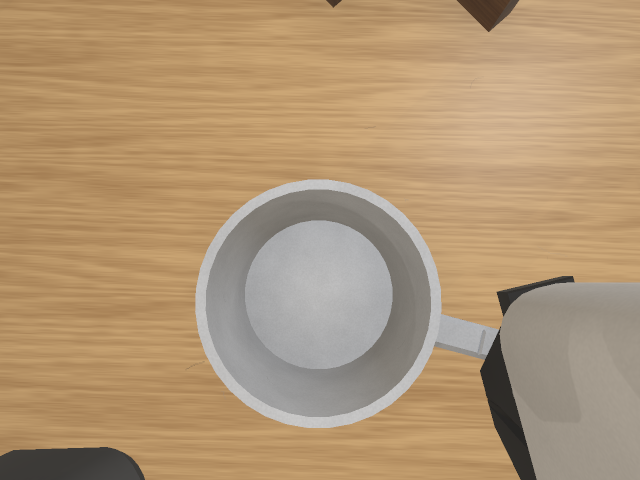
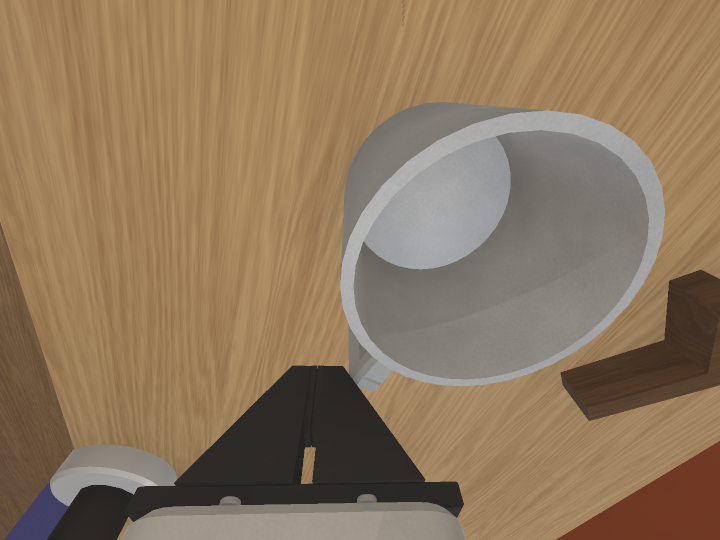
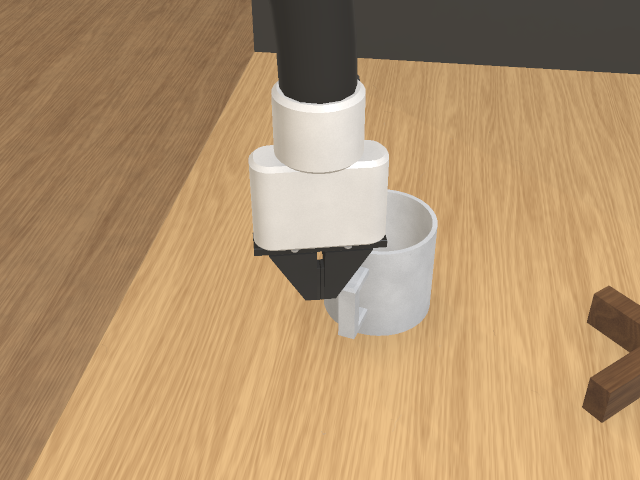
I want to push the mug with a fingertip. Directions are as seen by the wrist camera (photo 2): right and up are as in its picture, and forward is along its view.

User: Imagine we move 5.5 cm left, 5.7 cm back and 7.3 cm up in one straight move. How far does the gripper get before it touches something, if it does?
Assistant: All the way
